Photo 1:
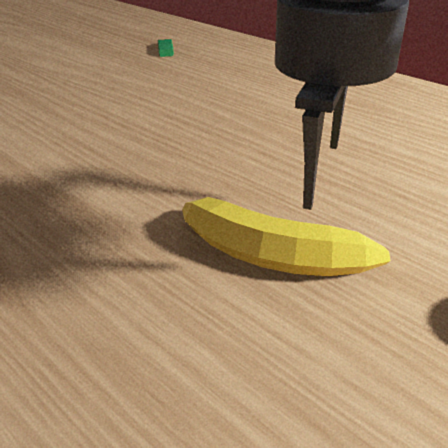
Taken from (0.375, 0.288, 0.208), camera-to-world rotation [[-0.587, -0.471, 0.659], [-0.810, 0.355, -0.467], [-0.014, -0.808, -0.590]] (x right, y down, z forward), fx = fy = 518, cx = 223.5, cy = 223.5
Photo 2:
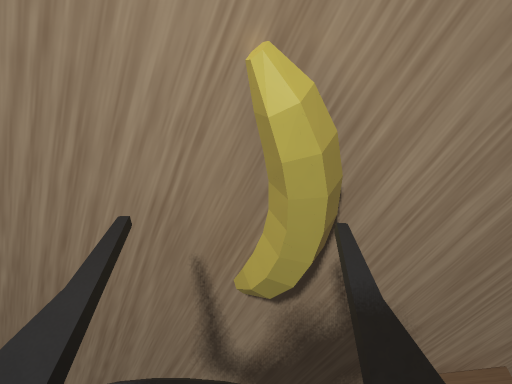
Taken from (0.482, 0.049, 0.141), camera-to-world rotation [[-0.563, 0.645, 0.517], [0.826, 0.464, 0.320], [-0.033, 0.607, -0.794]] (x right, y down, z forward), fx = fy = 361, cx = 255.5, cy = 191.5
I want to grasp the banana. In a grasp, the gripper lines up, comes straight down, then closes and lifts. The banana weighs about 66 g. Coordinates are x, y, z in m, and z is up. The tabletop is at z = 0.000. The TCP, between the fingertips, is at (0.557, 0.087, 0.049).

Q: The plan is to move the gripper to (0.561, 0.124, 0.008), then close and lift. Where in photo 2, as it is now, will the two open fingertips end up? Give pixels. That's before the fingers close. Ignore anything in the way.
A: (227, 200) and (376, 205)

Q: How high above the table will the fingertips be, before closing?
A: 0.008 m

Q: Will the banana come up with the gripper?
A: Yes.

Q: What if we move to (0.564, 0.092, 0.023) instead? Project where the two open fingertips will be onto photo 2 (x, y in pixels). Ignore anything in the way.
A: (155, 193) and (323, 198)

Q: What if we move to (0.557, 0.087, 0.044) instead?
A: (135, 211) and (333, 217)
